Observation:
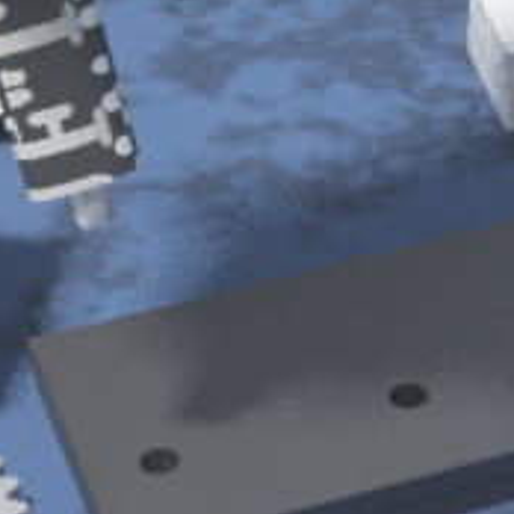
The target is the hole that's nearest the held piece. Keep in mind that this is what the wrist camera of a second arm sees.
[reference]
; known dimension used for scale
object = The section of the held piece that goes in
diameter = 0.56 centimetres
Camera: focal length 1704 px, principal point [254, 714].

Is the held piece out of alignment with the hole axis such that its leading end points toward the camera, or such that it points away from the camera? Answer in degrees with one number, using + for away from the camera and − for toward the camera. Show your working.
If it were straight, the held piece would be seen about 59° from end-on
It's seen about 74° from end-on
Its rear end leans 74 - 59 = 15° away from the camera, so its leading end points toward the camera
Answer: -15
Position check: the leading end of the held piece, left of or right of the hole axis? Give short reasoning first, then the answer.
Leading end at [98, 220], hole at [159, 461]
Gap along the axis ≈ 42.6 mm
Pushed straight in, it lands at [134, 460]
Its miss has a component of 24.8 px left
Scale that way ≈ 6.42 px/mm
Offset = 24.8 / 6.42 = 3.9 mm
Answer: left
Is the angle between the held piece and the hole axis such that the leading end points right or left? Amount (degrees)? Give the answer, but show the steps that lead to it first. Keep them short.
Leading end at [98, 220]
20 mm back along its center line: [53, 73]
If it were straight, that would be at [77, 84]
The difference has a component of 22.3 px left
At about 7.7 px/mm, that's 22.3 / 7.7 = 2.9 mm
Its rear end leans asin(2.9 / 20) = 8° that way, so its leading end points right
Answer: 8 degrees right
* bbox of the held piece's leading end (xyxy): [78, 212, 117, 228]
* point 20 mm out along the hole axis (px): [145, 355]
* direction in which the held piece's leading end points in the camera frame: [0.24, 0.81, 0.54]
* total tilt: 18 degrees
